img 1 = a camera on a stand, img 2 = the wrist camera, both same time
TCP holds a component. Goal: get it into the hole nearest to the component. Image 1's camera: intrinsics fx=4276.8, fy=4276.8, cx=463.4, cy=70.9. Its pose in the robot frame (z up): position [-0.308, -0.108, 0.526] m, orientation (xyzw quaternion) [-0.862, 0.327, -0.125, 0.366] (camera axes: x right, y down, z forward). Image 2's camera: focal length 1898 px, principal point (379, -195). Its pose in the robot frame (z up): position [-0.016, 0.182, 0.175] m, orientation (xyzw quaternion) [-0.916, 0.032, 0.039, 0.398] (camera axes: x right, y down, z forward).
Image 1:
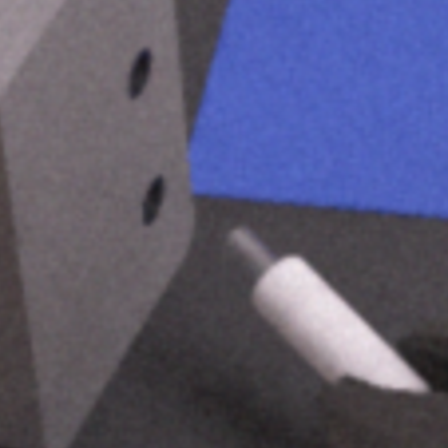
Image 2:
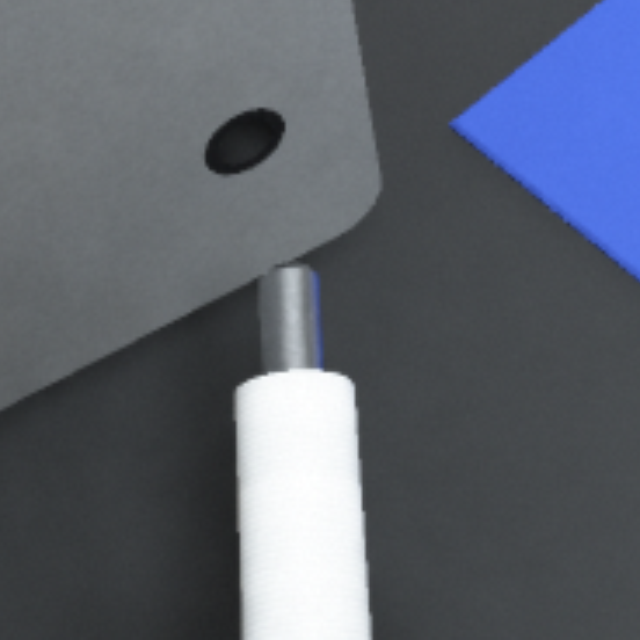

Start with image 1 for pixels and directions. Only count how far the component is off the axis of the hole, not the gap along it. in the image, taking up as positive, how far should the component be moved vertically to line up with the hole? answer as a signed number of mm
+2.2 mm
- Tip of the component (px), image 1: (231, 236)
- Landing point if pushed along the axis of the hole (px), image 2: (218, 154)
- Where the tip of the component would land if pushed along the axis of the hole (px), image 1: (146, 212)

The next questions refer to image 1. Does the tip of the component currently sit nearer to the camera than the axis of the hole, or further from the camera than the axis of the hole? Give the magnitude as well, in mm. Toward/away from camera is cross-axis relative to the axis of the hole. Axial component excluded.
Nearer, 1.8 mm

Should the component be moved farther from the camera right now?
Yes
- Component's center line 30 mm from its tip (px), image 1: (354, 360)
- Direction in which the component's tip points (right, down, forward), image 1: [-0.67, -0.64, 0.39]
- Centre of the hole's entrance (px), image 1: (153, 200)

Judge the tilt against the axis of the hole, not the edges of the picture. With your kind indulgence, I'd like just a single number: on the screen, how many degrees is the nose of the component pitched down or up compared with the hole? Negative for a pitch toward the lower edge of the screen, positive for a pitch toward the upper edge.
+27°
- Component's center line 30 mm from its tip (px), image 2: (306, 623)
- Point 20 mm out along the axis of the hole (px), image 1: (266, 232)
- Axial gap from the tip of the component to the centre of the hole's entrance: 15.1 mm
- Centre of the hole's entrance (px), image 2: (244, 141)

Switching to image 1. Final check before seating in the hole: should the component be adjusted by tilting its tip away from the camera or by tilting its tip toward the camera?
It should be adjusted by tilting its tip 7° toward the camera.

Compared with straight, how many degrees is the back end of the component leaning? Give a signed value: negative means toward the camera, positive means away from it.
-7°
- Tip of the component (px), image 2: (288, 270)

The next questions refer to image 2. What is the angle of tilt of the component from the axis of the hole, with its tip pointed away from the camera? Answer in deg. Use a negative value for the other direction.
-8

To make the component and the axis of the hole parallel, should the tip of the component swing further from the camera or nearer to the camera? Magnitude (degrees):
Further, 8 deg

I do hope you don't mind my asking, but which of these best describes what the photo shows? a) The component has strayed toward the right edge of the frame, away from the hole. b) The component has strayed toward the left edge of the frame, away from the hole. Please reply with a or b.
b

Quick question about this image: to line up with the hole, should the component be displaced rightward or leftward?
It should be displaced rightward.
